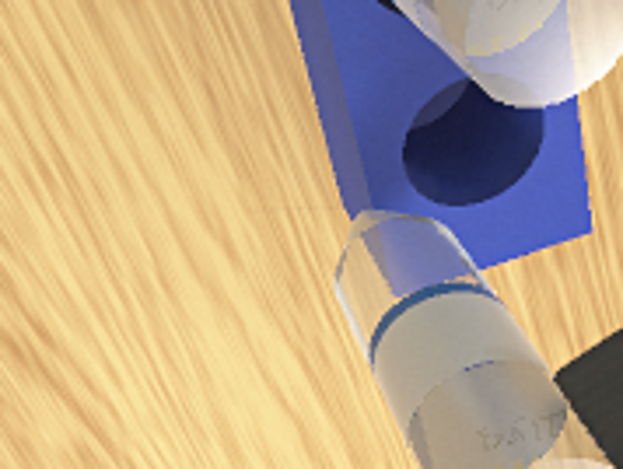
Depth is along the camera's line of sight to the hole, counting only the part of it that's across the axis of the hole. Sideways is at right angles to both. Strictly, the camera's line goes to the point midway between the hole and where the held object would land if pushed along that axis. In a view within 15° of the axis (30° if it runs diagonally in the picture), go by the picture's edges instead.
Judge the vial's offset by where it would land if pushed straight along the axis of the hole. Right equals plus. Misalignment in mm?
-20.3 mm

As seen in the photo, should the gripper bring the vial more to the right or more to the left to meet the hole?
It should bring it more to the right.

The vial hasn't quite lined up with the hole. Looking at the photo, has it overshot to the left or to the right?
It has overshot to the left.
